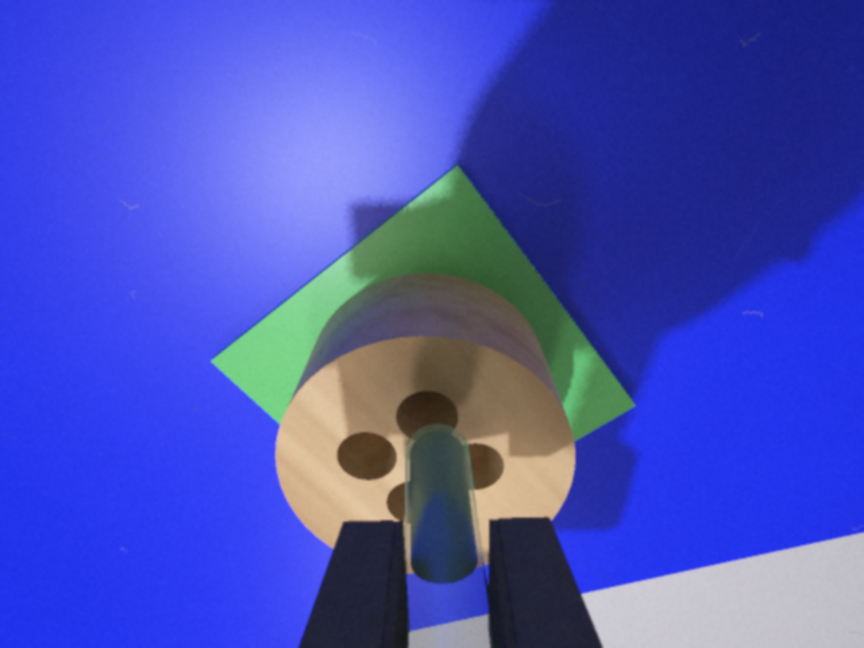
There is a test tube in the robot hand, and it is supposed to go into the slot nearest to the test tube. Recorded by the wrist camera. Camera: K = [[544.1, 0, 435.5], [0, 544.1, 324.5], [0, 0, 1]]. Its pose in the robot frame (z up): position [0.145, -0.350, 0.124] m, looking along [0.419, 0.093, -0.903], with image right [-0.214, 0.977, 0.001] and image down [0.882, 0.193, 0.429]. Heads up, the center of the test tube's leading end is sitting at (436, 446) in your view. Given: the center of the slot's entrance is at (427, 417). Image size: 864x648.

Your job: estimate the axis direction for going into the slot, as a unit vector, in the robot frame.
[0.00, 0.00, -1.00]

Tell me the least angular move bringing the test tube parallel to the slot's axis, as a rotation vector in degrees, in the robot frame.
[3, -4, 0]

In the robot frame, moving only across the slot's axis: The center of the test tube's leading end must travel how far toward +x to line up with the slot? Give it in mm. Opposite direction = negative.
-1.1

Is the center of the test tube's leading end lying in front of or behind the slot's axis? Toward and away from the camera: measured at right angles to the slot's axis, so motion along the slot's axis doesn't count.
Behind

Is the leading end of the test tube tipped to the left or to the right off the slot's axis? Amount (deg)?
Left, 3°

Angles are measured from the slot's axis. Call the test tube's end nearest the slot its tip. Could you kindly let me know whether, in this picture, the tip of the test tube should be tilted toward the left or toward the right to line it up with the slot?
The tip should be tilted toward the right.

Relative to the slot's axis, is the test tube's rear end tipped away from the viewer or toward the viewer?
Away

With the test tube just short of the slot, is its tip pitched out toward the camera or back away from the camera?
Out toward the camera

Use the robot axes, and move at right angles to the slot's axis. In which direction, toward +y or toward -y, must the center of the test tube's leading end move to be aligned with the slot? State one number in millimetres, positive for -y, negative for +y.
2.0
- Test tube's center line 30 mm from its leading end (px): (446, 598)
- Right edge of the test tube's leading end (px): (464, 445)
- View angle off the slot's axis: 35°
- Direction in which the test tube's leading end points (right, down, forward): [-0.05, -0.50, 0.87]
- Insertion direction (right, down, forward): [0.00, -0.43, 0.90]
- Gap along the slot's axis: 7.0 mm
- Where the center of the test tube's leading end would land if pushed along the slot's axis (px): (436, 423)
